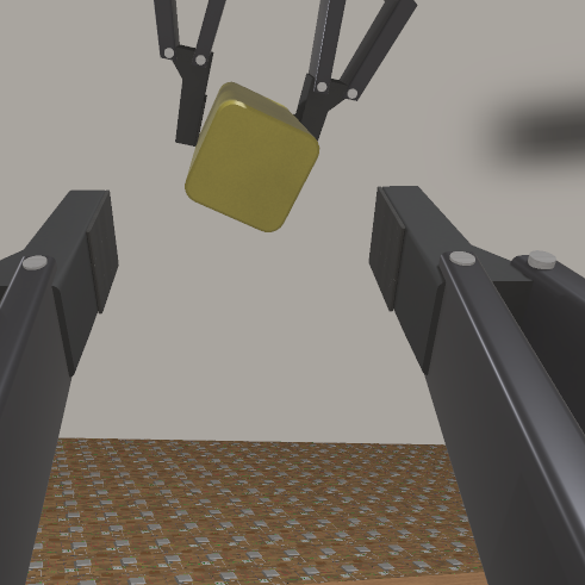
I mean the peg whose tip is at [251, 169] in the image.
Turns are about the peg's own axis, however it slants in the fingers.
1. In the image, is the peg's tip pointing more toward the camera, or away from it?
toward
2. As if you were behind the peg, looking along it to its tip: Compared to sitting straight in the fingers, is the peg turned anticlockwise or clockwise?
anticlockwise
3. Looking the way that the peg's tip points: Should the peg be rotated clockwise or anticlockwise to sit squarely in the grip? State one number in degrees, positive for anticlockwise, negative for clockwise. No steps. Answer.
-13
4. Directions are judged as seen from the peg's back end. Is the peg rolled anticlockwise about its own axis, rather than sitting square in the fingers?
yes
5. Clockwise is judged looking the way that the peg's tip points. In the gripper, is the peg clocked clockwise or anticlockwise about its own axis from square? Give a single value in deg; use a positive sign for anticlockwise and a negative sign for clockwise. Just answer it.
13
